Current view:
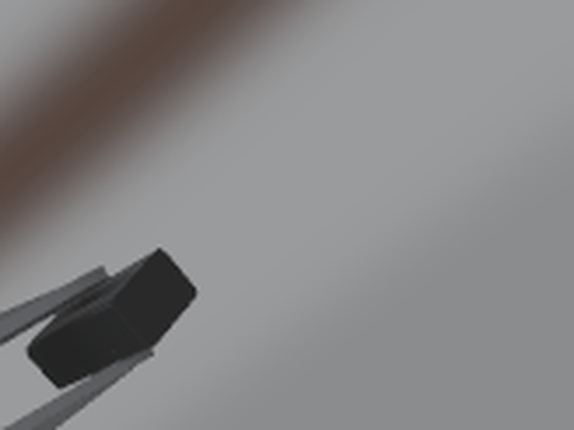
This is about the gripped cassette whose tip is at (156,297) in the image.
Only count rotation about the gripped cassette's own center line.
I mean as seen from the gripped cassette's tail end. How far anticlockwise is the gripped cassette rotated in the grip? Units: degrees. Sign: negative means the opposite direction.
-16.1
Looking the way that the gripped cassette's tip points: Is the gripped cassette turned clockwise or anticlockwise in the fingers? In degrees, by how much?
clockwise, 16.1 deg
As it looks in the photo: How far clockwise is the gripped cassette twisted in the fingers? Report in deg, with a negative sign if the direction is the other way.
-16.1
